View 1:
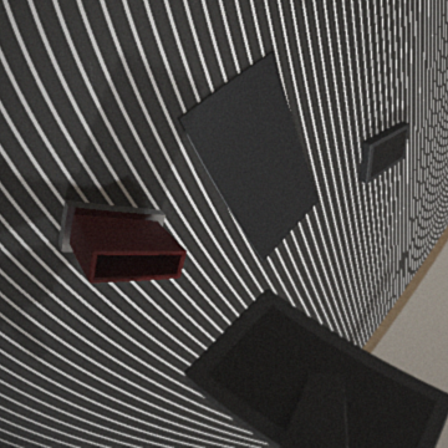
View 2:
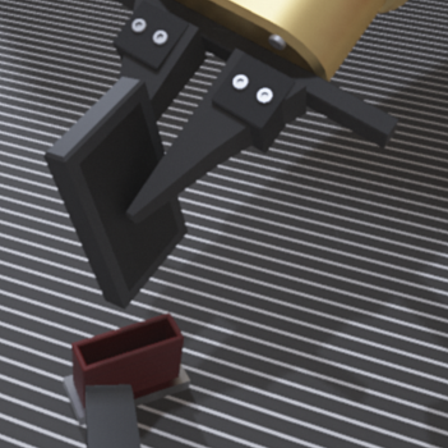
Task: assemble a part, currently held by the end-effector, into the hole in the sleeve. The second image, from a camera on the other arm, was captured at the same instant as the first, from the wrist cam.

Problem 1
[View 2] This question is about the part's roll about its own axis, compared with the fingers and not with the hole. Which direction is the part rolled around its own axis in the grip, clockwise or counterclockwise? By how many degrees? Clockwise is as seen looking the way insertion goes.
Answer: counterclockwise, 3.1°
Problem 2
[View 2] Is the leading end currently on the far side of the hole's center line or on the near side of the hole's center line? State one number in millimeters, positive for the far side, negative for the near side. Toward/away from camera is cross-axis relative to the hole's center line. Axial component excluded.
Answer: -8.1
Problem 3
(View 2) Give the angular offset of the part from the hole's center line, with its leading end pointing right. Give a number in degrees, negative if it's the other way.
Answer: 16.0
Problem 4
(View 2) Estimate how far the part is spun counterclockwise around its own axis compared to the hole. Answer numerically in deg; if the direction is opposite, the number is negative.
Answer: 30.0
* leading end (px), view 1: (226,333)
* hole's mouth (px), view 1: (140,266)
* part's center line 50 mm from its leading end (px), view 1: (385,433)
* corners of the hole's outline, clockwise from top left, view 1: (97,255), (182,255), (177,274), (94,278)
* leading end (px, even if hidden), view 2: (148,267)
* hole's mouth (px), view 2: (128,340)
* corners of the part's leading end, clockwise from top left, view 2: (169,229), (185,235), (124,308), (109,301)
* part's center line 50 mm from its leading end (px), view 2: (107,151)
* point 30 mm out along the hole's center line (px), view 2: (130,289)
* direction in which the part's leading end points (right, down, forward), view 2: [0.29, 0.71, 0.65]
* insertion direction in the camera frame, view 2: [0.01, 0.72, 0.69]
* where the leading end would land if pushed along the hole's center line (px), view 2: (142,359)
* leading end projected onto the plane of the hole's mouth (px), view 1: (141,243)
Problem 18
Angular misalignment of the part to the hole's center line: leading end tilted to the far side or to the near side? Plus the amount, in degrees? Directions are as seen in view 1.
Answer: near side, 15.1°
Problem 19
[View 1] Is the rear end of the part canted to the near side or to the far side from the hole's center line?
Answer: far side
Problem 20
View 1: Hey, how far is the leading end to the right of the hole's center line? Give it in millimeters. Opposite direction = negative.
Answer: 6.0
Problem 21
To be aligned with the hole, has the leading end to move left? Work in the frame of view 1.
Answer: yes
